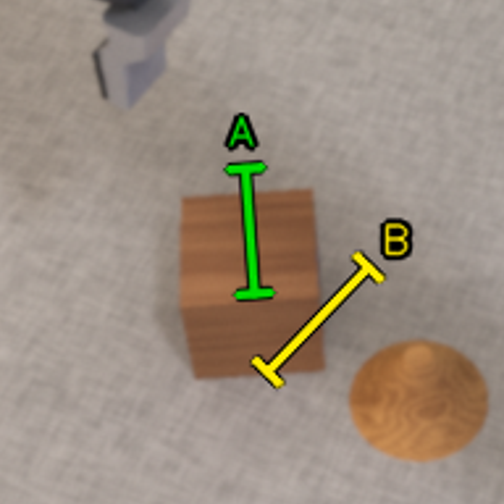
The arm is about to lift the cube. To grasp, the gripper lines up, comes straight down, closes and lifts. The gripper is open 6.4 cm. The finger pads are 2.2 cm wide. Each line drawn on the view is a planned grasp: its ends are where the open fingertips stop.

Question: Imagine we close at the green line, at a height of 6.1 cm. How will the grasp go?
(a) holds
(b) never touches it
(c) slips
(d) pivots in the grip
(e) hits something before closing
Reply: b
